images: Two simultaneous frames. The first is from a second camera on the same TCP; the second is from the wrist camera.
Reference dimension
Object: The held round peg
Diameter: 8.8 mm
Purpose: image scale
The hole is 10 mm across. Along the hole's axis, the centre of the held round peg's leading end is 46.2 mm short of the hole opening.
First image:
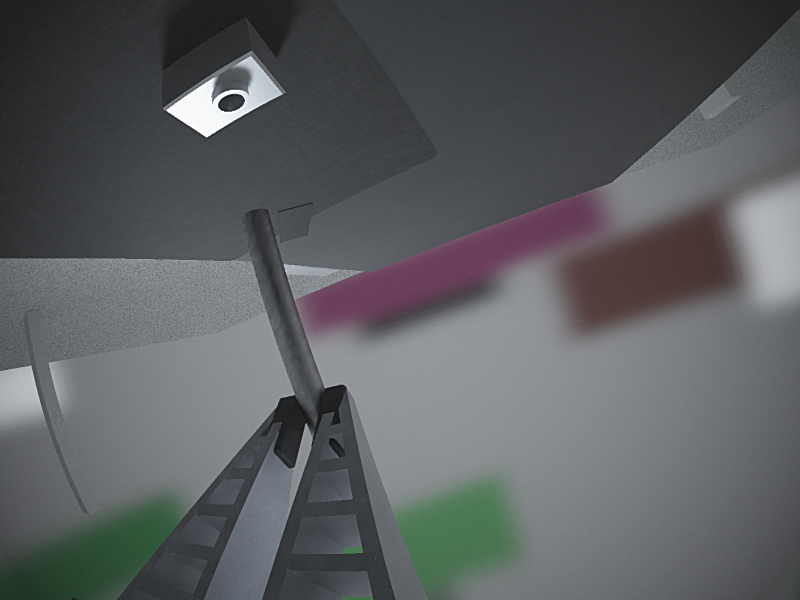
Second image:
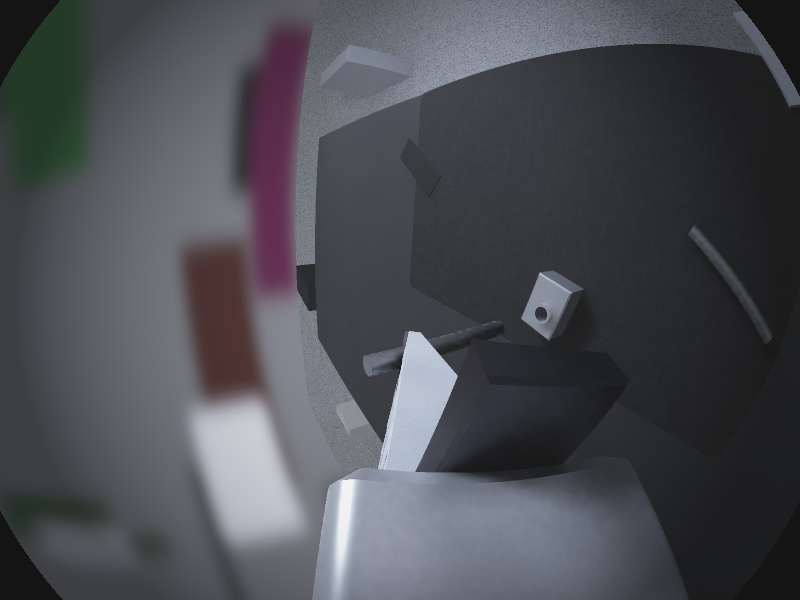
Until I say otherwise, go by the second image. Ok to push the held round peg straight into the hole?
Yes. It's lined up and straight, so push it straight in.
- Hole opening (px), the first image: (231, 103)
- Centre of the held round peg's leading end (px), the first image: (255, 215)
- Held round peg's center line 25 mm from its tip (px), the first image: (276, 293)
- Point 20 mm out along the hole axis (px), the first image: (238, 146)
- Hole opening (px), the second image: (541, 314)
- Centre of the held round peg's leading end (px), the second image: (498, 328)
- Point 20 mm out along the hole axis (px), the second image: (525, 319)
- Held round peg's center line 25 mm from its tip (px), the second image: (466, 338)
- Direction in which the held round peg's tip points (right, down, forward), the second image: [0.86, -0.13, 0.49]
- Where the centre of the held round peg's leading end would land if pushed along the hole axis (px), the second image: (540, 313)
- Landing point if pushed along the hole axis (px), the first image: (232, 103)
